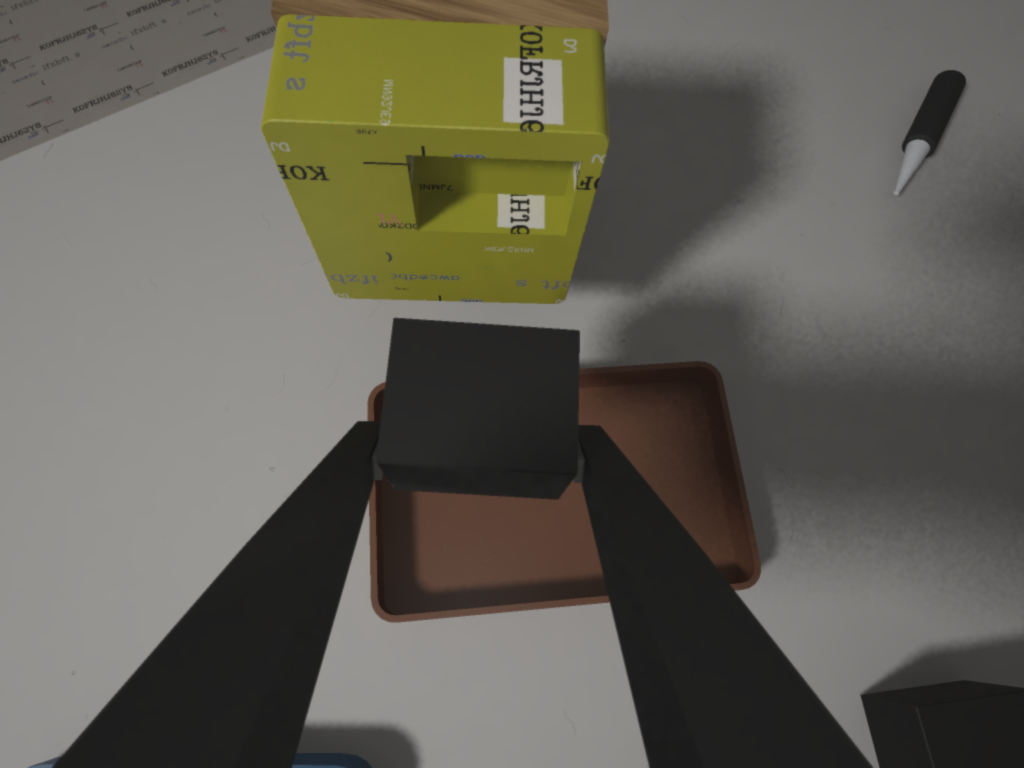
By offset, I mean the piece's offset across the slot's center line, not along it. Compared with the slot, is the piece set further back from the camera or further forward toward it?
Further back
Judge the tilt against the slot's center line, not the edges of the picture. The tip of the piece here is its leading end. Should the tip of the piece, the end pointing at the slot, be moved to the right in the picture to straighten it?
No
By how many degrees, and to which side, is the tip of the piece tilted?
3° to the right
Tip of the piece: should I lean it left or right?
Left.
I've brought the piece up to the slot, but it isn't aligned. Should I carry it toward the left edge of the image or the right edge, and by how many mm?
The right edge, 1.2 mm
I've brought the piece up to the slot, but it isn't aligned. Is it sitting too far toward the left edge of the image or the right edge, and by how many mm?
The left edge, 1.2 mm
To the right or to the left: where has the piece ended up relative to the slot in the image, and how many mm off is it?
To the left, 1.2 mm
